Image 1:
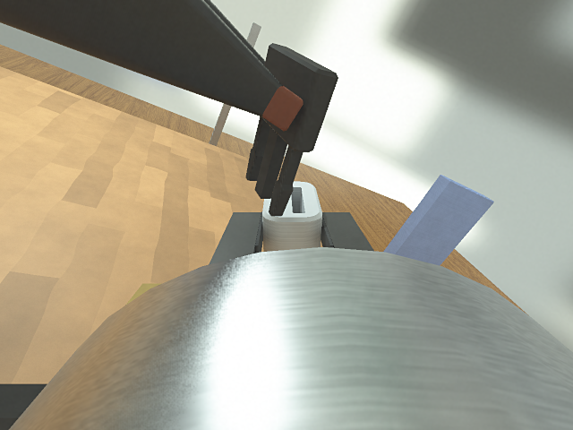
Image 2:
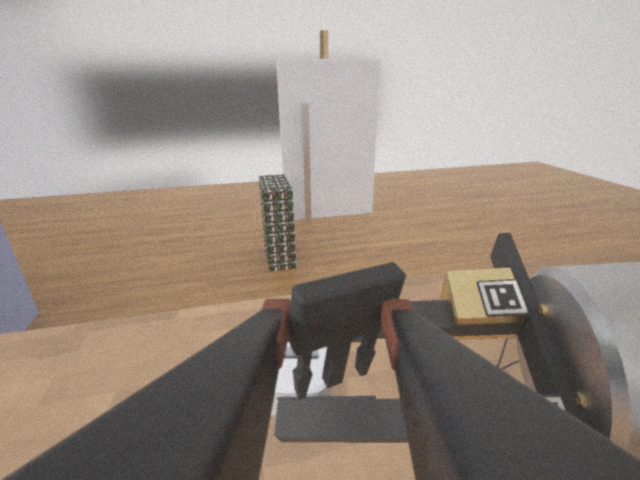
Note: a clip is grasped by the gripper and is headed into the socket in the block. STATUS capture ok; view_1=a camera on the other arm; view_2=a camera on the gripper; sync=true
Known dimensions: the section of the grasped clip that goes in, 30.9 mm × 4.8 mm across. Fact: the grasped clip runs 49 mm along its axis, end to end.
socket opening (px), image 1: (297,199)
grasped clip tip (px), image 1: (262,195)
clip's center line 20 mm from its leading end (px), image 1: (276,147)
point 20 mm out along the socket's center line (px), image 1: (298,156)
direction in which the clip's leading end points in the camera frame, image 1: [-0.27, 0.79, 0.55]
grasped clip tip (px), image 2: (331,381)
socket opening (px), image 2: (281,352)
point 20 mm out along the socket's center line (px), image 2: (274,331)
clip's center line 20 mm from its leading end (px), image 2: (338,345)
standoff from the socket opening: 10.2 mm
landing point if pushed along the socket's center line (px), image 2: (332,389)
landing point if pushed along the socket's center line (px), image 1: (263,218)
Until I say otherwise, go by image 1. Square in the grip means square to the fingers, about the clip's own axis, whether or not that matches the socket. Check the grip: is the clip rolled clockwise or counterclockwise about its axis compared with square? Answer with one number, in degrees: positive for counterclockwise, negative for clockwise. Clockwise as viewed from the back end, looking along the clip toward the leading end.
+27
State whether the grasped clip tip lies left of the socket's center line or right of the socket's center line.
left
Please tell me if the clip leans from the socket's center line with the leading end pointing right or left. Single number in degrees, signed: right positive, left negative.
-16
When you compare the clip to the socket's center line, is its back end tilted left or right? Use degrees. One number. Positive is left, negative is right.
-16
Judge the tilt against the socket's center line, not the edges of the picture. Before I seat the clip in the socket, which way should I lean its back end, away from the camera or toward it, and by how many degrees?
Away from the camera, by 8 degrees.
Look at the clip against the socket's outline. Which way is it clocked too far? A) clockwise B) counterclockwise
B
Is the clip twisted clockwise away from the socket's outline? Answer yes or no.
No
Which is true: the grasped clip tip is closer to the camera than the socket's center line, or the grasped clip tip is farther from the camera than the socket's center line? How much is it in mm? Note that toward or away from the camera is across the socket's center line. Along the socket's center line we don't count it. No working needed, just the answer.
21.0 mm closer
